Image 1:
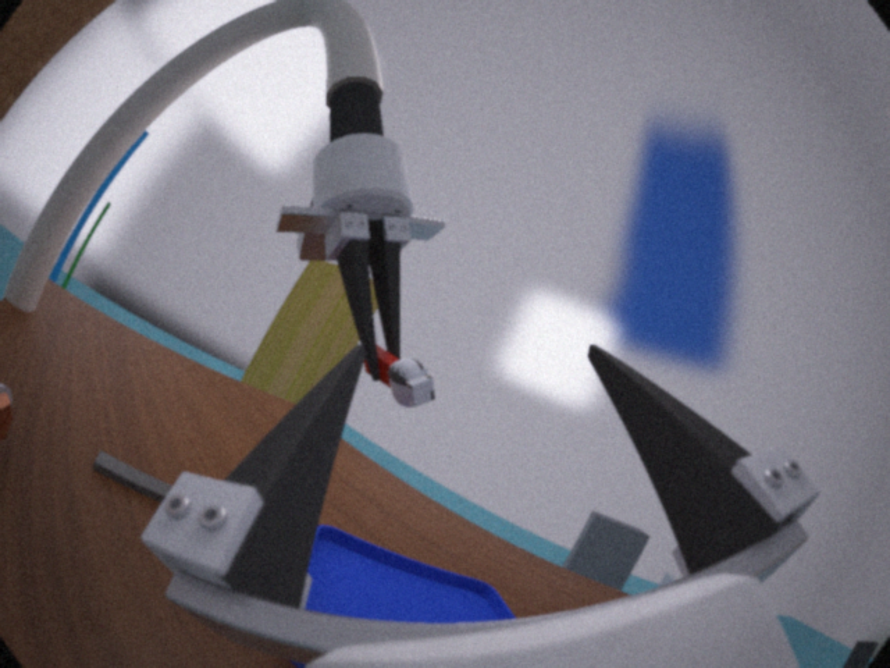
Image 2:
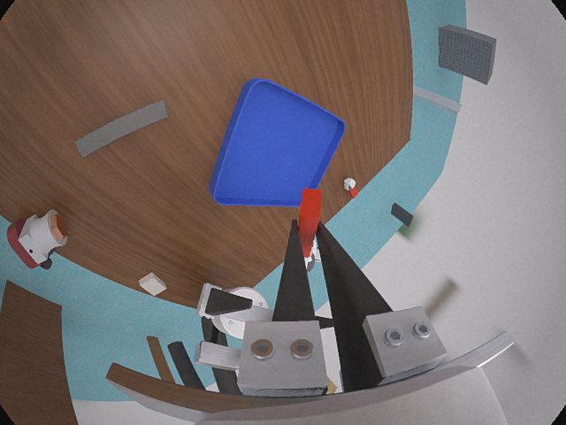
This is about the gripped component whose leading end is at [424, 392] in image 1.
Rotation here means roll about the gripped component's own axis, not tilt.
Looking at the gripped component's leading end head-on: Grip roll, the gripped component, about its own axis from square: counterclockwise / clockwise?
counterclockwise
